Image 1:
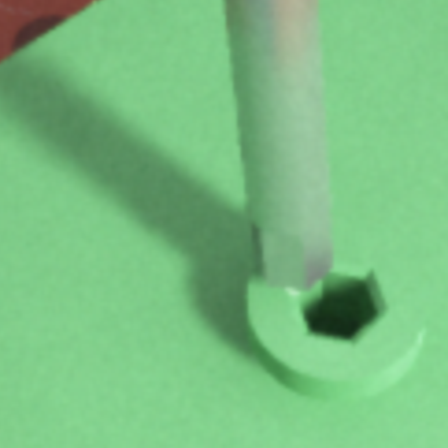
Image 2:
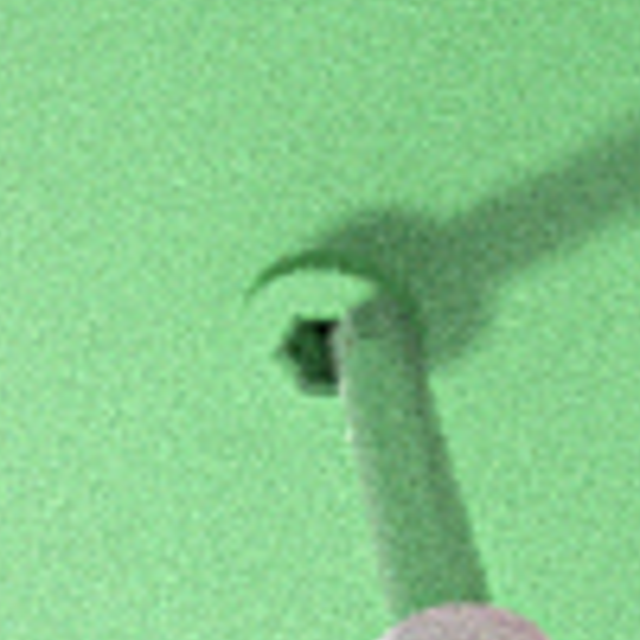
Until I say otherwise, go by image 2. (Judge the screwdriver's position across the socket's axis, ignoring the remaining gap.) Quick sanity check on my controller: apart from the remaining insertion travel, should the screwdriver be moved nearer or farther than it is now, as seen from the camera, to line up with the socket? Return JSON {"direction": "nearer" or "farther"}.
{"direction": "farther"}
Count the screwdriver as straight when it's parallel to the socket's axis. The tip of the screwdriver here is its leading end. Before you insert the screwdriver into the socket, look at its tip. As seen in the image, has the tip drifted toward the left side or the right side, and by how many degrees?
The left side, 11.1 degrees
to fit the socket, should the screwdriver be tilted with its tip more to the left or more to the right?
right
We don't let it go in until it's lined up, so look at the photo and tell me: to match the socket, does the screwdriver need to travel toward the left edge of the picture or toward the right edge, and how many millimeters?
Toward the left edge, 4 mm
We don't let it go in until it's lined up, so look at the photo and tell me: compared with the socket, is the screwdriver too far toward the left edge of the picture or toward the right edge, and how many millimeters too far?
Toward the right edge, 4 mm
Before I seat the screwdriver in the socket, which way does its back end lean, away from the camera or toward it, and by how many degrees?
Toward the camera, by 4.3 degrees.
